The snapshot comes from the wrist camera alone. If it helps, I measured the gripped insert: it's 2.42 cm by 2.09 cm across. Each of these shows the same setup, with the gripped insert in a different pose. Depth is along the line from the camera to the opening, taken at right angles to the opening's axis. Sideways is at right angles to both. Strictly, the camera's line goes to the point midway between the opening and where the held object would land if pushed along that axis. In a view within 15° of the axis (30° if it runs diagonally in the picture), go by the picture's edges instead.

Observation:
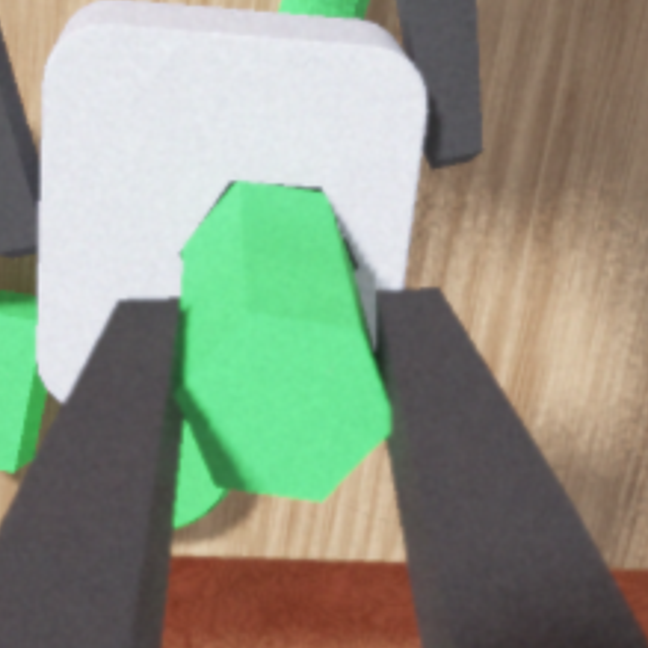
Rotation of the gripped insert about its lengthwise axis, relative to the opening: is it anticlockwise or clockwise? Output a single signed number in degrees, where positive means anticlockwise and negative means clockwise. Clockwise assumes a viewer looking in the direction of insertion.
-5

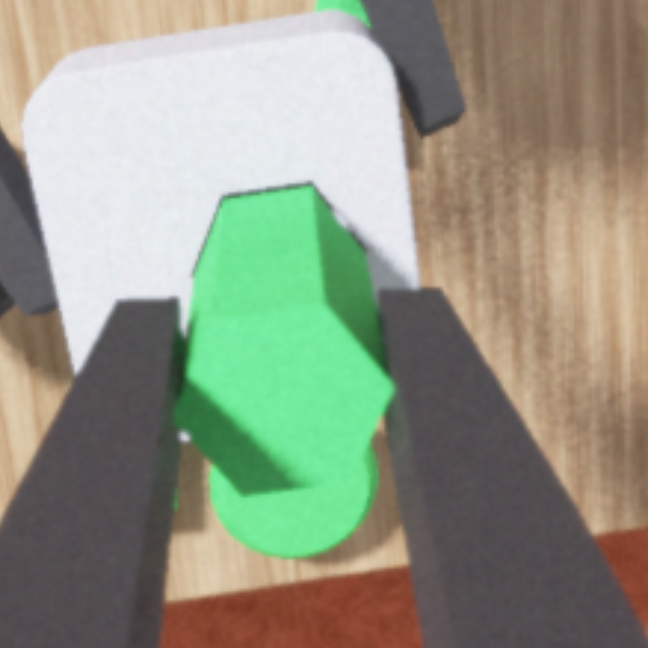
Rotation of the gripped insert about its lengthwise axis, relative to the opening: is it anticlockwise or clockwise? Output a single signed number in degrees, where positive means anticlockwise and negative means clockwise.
0

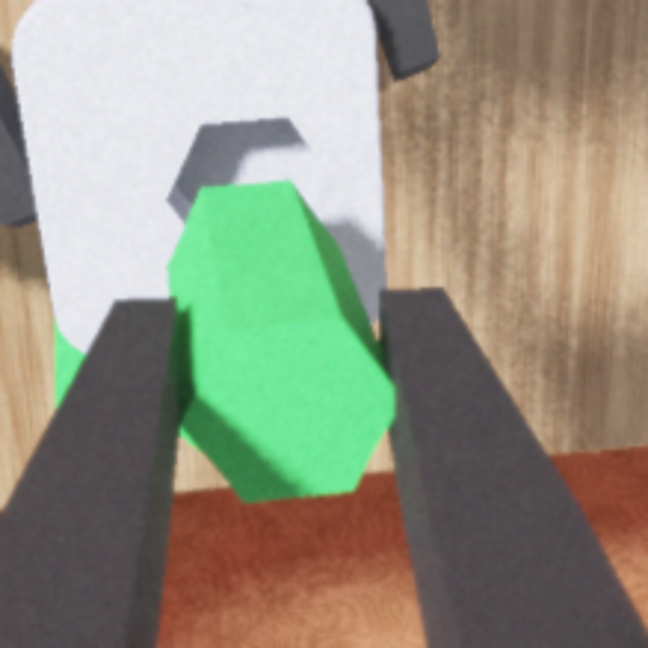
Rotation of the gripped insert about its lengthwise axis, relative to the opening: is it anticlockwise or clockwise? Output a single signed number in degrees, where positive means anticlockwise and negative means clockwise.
0

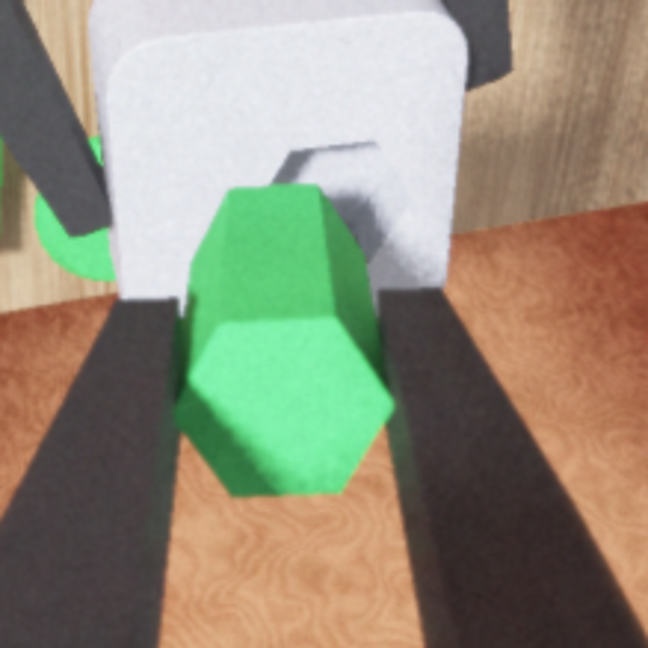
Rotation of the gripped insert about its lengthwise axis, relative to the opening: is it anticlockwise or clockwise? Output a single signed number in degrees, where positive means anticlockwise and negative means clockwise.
+1

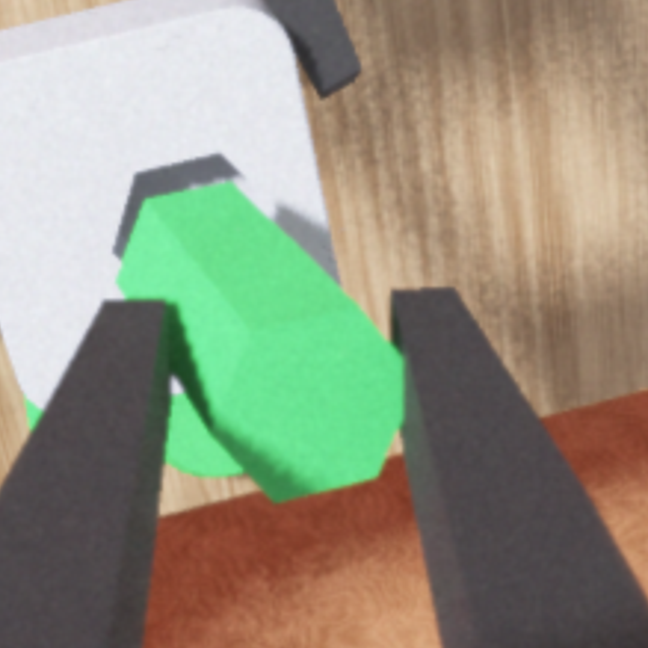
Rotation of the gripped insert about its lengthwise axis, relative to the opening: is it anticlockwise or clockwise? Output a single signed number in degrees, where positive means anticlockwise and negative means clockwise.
-6

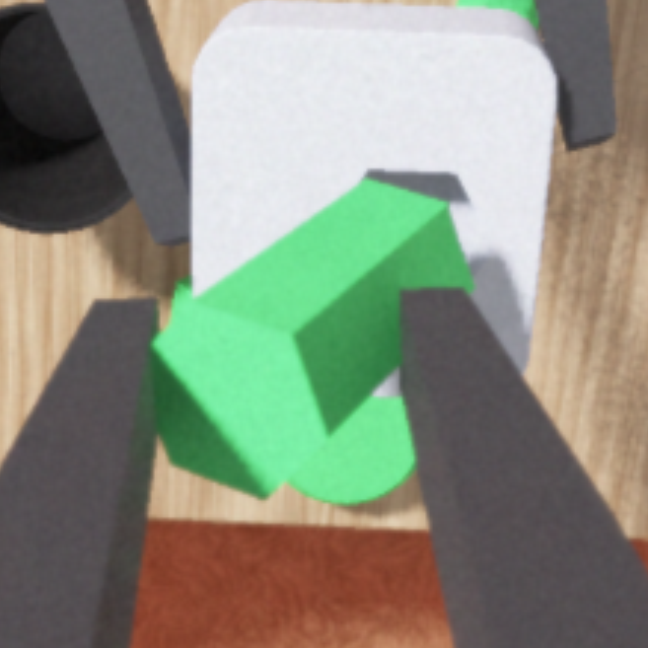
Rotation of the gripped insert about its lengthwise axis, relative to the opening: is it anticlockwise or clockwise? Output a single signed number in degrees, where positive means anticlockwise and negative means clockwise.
-8

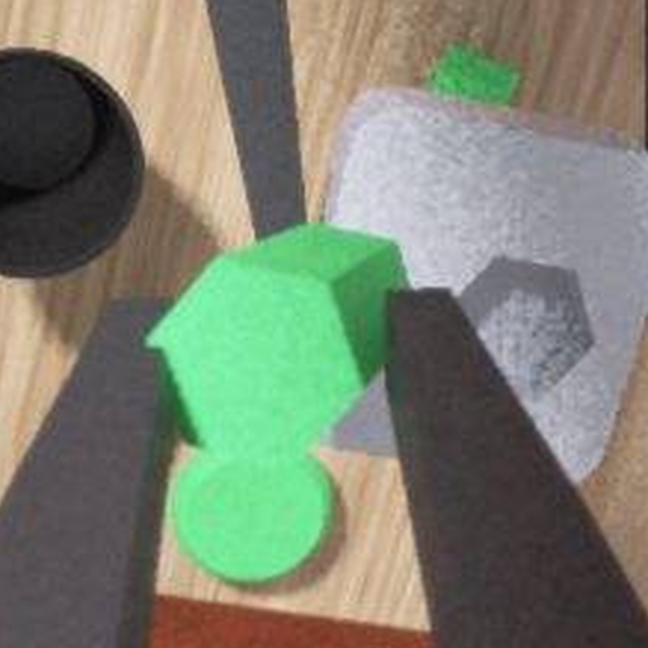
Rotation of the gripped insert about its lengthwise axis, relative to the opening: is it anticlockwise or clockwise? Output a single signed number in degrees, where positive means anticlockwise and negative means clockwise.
+1

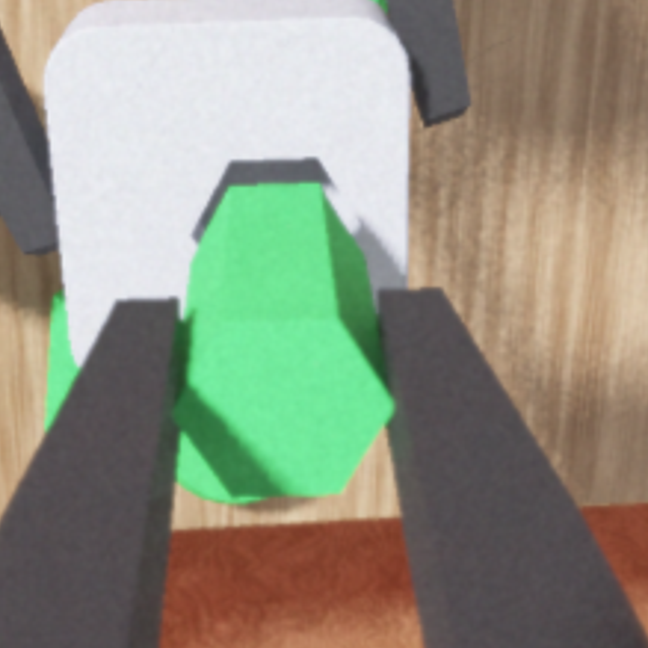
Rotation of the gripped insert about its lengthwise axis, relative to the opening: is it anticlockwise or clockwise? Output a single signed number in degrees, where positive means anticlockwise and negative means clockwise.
0
